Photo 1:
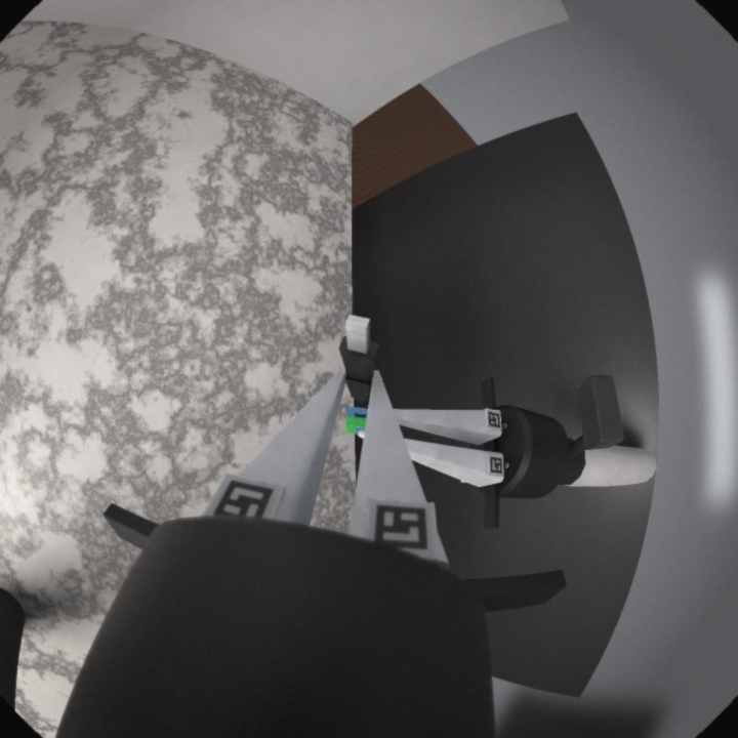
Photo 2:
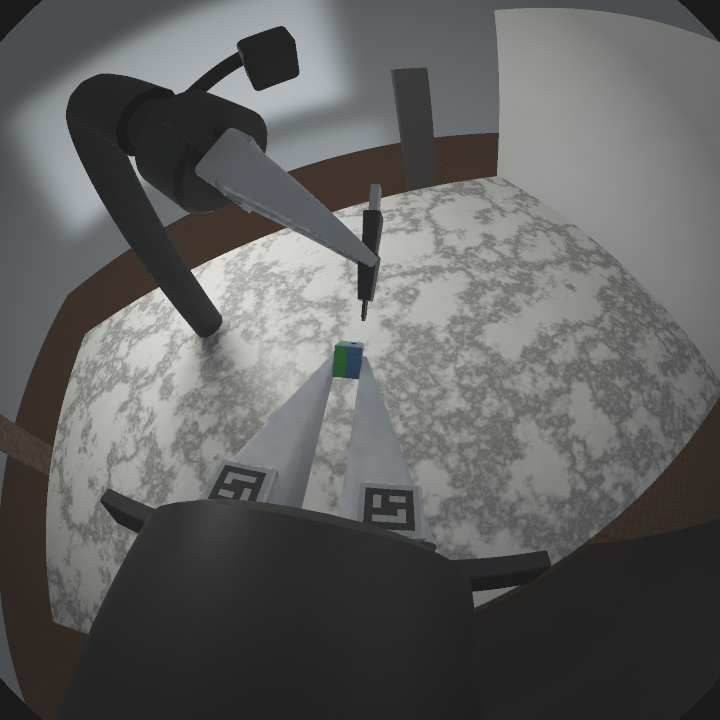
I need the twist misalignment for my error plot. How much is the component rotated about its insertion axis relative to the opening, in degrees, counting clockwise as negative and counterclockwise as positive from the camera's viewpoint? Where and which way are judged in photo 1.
-10°
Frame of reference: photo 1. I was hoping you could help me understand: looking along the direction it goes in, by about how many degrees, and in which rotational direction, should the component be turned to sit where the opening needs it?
10° counterclockwise
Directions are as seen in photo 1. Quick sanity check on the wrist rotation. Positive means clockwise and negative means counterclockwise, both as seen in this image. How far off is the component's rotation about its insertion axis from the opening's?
10°
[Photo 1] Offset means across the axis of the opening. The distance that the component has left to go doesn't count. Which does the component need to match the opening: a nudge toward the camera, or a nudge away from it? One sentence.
It needs a nudge toward the camera.
